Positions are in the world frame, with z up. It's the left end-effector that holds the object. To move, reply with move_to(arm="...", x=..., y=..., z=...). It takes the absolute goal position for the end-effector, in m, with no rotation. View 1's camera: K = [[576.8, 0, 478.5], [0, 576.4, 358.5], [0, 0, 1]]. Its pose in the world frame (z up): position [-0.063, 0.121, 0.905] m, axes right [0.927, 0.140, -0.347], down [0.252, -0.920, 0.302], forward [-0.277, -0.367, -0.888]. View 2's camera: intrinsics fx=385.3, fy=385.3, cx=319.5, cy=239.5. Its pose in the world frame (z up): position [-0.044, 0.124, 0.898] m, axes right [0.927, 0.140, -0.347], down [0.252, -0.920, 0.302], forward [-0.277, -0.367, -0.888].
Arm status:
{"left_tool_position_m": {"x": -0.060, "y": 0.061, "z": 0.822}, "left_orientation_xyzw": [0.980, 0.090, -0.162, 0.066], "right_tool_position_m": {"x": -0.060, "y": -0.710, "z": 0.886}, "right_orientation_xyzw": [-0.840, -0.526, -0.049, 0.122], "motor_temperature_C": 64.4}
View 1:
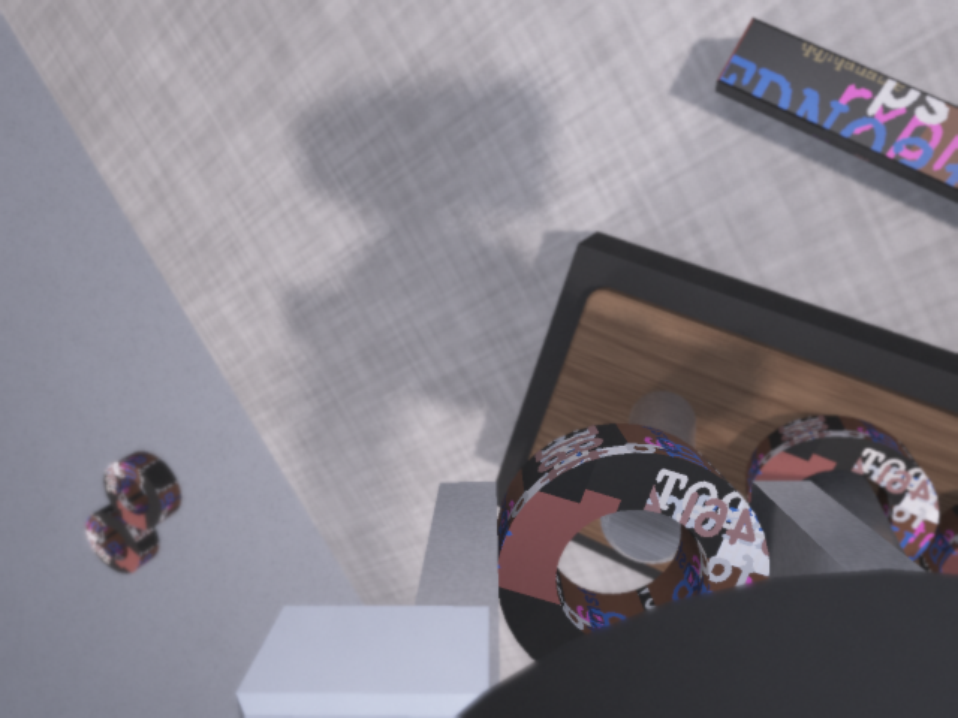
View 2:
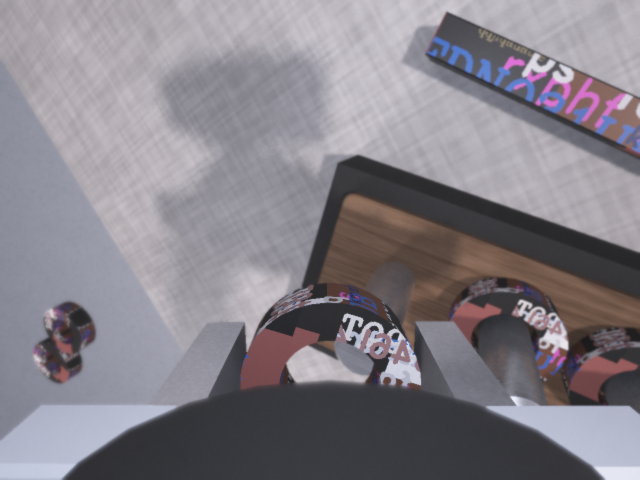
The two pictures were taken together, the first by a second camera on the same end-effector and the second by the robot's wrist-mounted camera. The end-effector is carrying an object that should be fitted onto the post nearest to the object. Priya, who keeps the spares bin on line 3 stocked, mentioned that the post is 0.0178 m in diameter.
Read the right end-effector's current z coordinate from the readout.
0.886
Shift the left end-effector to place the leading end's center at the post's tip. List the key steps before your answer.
Now at {"x": -0.060, "y": 0.061, "z": 0.822}
Move by {"x": 0.006, "y": -0.008, "z": -0.015}
x: -0.060 + 0.006 = -0.054
y: 0.061 - 0.008 = 0.053
z: 0.822 - 0.015 = 0.807
=> move_to(arm="left", x=-0.054, y=0.053, z=0.807)
